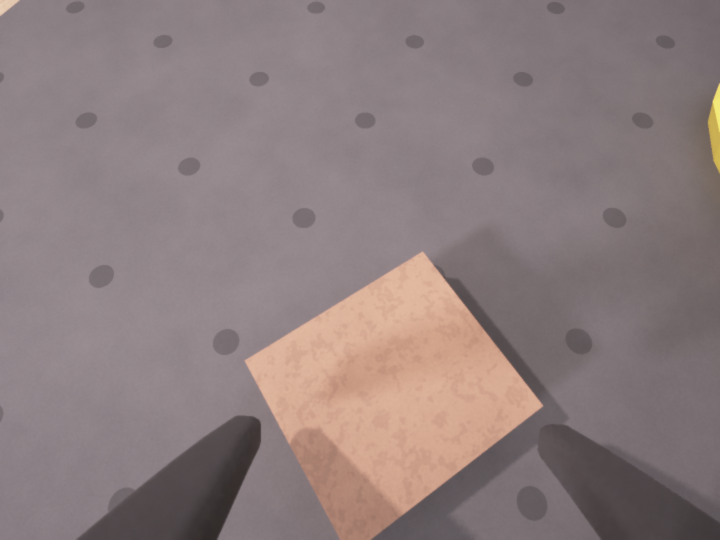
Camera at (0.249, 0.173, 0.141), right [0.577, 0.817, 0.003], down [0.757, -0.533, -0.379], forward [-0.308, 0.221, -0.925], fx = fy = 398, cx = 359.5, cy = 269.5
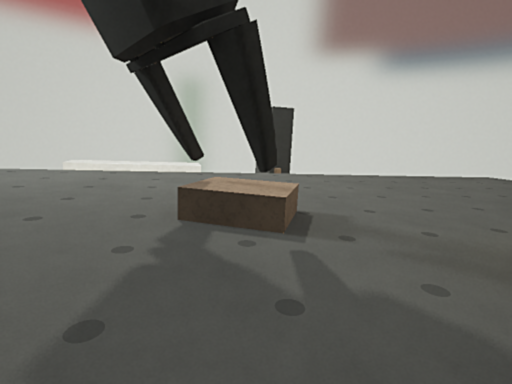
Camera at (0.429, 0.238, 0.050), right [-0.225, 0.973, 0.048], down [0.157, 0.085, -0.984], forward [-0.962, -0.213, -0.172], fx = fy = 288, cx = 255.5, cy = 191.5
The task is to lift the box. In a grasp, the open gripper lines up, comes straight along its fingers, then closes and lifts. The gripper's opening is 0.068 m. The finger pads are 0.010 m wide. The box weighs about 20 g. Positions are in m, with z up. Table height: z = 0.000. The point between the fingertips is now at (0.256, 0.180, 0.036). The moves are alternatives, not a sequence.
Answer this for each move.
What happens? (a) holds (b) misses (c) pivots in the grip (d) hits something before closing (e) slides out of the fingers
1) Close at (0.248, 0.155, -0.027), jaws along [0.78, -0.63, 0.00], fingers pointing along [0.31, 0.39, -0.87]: d
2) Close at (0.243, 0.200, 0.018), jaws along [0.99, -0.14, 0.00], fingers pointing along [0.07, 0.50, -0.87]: a
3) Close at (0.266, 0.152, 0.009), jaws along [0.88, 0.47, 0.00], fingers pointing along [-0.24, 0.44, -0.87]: e
